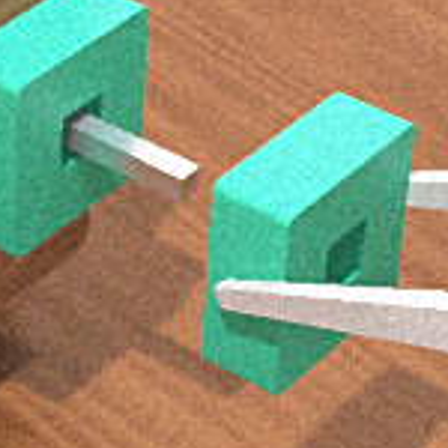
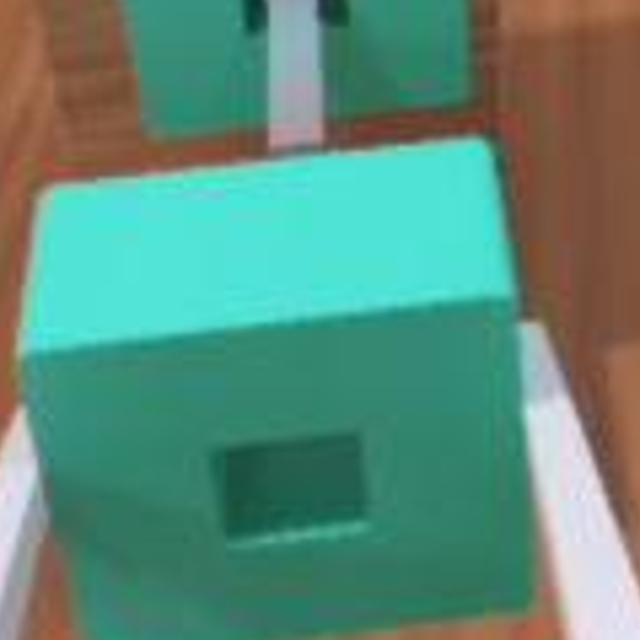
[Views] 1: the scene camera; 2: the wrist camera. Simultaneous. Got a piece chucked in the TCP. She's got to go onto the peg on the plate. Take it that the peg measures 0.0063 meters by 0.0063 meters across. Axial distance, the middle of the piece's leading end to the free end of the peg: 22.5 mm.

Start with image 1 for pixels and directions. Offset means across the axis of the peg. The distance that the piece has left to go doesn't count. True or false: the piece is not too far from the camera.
True
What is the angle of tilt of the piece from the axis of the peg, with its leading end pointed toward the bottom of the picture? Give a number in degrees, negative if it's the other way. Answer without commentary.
0
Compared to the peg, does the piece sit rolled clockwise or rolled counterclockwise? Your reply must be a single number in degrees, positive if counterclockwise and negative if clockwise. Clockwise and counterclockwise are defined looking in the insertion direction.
0
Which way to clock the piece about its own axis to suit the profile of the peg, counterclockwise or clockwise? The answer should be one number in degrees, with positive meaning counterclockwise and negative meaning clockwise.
0
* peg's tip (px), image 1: [189, 184]
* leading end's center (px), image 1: [270, 224]
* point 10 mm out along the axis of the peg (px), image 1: [226, 202]
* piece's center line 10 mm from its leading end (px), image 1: [309, 242]
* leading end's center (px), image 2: [287, 320]
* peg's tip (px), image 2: [298, 163]
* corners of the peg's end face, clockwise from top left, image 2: [269, 147], [321, 140], [326, 179], [274, 185]
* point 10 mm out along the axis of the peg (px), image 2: [300, 231]
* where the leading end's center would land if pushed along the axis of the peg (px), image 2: [283, 157]
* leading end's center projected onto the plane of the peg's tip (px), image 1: [185, 183]
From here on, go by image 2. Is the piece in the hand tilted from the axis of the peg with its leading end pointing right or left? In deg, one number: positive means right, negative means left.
0
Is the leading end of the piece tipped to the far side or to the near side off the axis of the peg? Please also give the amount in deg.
0°
